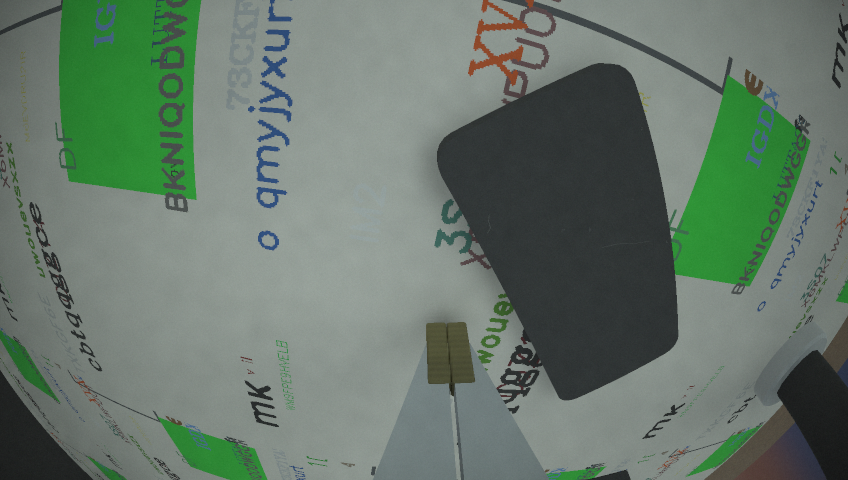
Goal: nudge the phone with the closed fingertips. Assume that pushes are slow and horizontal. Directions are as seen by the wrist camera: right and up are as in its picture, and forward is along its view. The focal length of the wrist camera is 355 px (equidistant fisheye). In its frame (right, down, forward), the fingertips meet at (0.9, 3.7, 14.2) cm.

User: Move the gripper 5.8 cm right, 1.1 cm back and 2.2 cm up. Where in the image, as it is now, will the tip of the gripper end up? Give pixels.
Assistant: (591, 276)

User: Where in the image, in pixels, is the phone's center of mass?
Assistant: (594, 272)

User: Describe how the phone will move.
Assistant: It slides along with almost no turn.
